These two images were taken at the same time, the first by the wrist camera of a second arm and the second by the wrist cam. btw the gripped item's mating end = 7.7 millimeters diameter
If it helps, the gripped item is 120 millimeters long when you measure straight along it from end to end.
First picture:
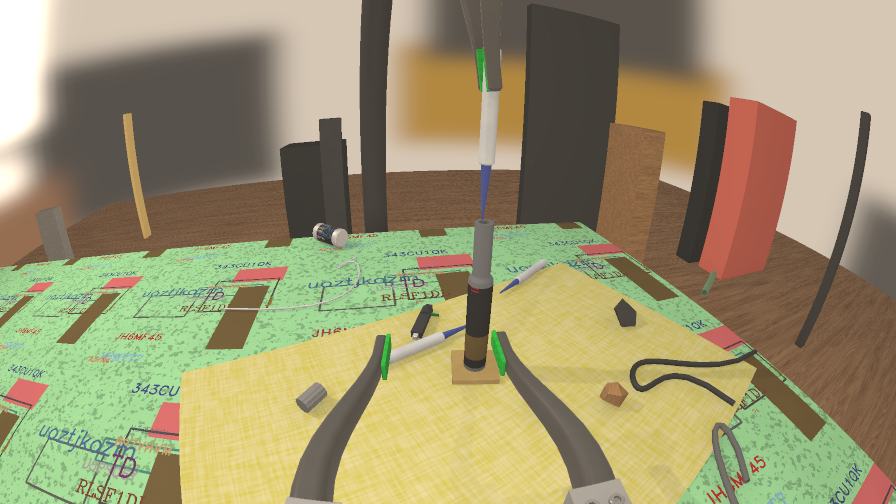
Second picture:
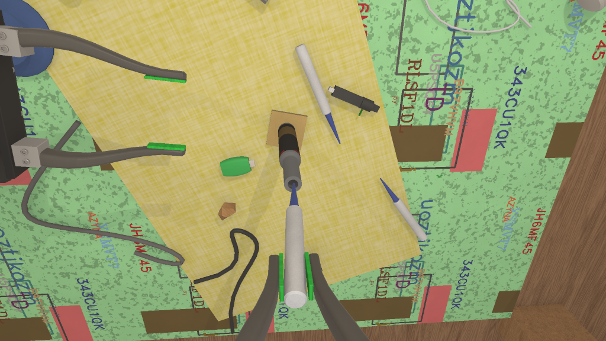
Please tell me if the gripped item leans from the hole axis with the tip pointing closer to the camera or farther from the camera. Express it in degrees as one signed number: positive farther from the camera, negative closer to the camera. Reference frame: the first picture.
3
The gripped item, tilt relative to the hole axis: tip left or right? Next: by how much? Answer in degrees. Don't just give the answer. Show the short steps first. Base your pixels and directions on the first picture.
Tip at (482, 219)
50 mm back along its center line: (487, 151)
If it were straight, that would be at (485, 150)
The difference has a component of 1.6 px right
At about 1.47 px/mm, that's 1.6 / 1.47 = 1.1 mm
Its tail end leans asin(1.1 / 50) = 1° that way, so its tip points left
=> 1° left
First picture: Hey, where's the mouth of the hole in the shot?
(484, 222)
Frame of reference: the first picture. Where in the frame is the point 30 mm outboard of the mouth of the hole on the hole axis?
(486, 181)
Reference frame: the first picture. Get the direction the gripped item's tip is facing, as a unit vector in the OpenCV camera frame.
[-0.03, 0.89, 0.45]
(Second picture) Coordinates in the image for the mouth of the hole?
(292, 184)
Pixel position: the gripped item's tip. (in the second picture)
(293, 183)
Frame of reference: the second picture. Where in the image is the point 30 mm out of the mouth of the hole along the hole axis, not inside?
(295, 203)
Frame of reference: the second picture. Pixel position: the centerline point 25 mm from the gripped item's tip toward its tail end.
(294, 199)
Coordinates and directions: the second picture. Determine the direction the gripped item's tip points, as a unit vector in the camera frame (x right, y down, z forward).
[-0.02, -0.44, 0.90]
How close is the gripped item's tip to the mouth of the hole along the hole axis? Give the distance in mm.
1.9 mm
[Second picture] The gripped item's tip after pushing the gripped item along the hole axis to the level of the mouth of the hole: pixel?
(293, 182)
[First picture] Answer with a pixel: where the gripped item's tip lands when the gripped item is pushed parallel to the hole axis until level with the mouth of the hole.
(482, 221)
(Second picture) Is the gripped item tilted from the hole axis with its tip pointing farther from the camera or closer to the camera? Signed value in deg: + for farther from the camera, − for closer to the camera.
0
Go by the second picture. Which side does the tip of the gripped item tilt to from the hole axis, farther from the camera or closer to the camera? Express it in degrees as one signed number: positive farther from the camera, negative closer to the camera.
0
